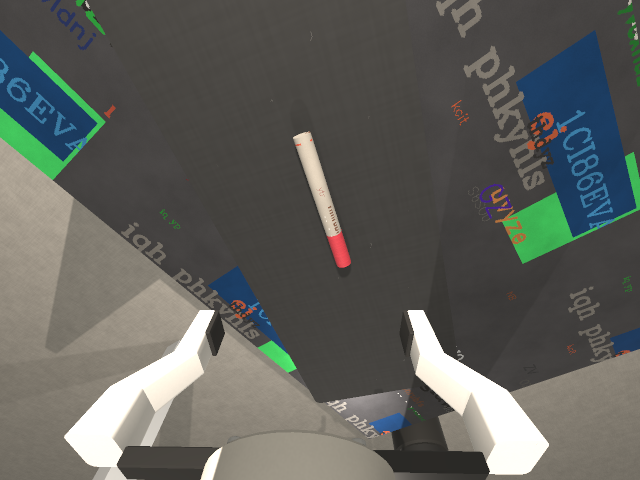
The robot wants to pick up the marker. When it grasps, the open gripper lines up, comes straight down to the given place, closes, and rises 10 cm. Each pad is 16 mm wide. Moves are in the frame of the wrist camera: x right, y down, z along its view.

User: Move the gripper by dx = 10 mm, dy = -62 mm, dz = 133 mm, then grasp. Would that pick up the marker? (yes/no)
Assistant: no
